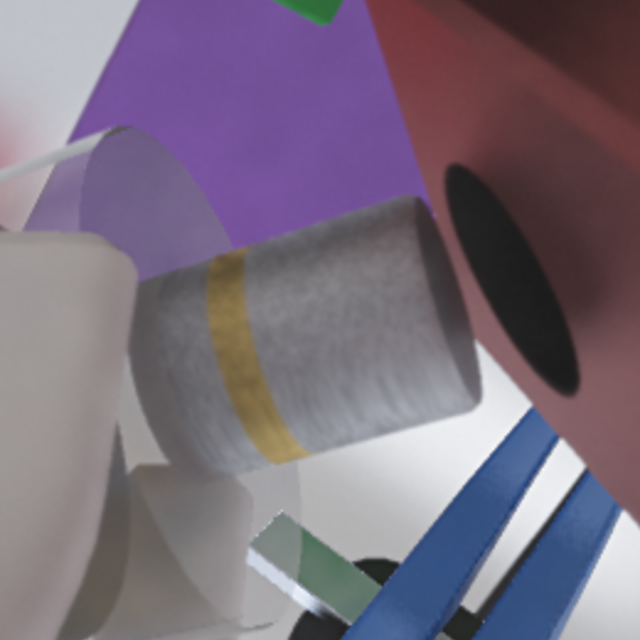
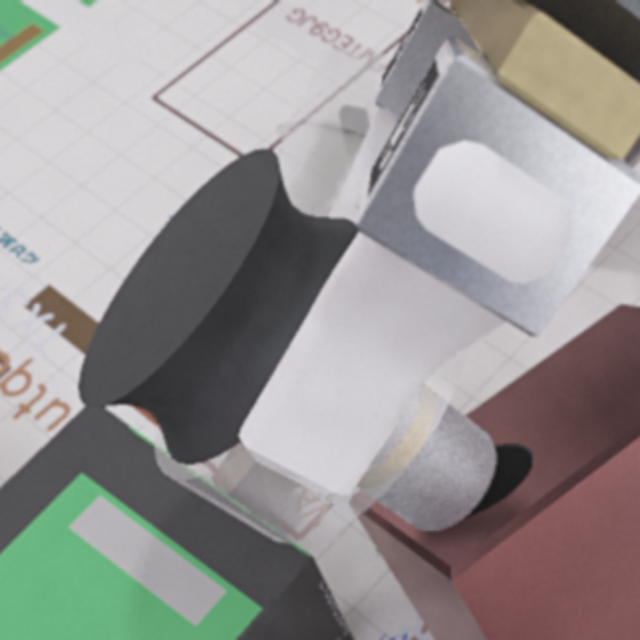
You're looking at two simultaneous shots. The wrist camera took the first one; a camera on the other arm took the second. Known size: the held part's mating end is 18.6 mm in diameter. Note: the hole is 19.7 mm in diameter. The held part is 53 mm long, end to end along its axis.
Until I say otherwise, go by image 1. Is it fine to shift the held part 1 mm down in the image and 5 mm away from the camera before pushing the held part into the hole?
No. That move goes the wrong way. Swing the held part's back end 11 degrees down in the image and 19 degrees towards the camera, pivoting on its tip. Move the held part 1 mm down in the image and 5 mm towards the camera. Then push it straight in.
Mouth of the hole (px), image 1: [508, 281]
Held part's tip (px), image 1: [449, 300]
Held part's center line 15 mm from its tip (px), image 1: [278, 350]
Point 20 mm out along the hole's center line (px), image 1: [278, 398]
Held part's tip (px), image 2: [453, 481]
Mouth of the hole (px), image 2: [476, 480]
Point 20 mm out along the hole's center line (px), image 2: [421, 379]
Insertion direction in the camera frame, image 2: [0.43, 0.77, 0.47]
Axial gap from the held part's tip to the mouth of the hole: 4 mm
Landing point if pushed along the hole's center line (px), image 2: [463, 499]
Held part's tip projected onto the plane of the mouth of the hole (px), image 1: [490, 279]
